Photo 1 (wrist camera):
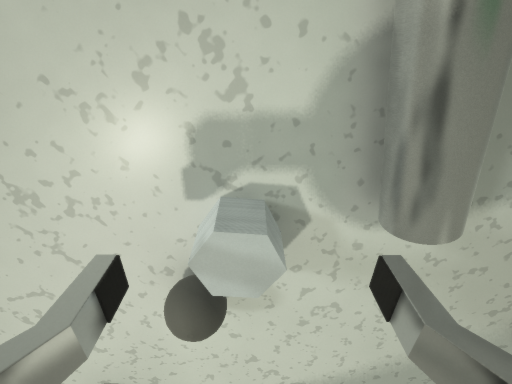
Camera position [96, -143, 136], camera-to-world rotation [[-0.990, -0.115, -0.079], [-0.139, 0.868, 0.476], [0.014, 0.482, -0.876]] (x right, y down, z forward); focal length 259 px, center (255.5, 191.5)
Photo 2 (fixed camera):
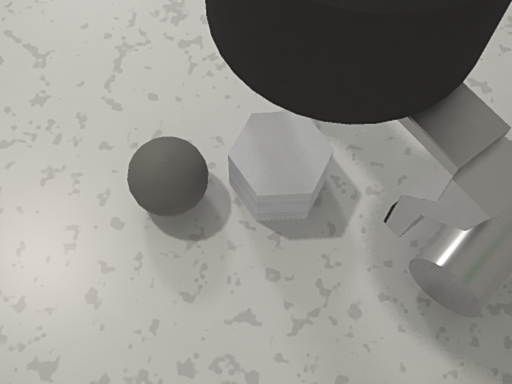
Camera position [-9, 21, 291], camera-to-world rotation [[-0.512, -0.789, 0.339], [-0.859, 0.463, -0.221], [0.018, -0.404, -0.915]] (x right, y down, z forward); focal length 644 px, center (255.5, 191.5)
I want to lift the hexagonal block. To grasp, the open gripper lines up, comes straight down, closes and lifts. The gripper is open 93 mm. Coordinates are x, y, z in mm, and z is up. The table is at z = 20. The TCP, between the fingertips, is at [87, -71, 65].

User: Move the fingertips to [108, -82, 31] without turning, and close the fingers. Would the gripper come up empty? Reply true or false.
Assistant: true

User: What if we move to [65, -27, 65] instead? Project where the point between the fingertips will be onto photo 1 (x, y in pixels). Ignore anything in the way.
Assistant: [286, 344]

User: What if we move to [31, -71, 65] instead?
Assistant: [393, 284]

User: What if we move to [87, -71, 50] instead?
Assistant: [250, 244]

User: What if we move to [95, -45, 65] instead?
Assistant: [224, 314]

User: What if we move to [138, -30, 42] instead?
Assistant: [143, 285]

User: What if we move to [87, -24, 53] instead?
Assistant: [238, 319]
